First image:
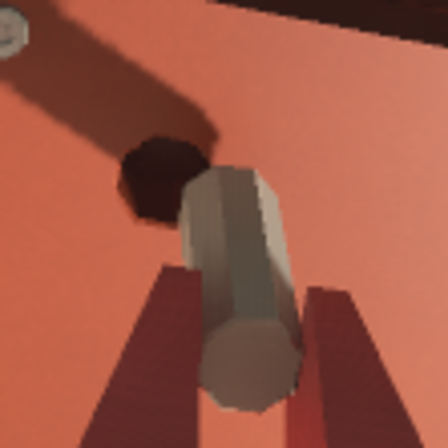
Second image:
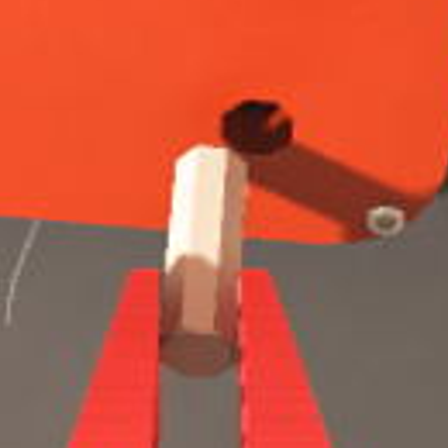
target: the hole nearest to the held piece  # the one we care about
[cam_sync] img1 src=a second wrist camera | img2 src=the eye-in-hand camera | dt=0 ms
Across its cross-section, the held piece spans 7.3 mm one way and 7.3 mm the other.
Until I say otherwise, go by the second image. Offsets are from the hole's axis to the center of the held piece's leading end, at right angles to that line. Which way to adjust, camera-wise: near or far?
Near.
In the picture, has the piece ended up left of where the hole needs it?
Yes
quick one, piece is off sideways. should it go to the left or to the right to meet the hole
to the right
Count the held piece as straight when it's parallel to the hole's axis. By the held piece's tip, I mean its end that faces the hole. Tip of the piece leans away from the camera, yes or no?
No
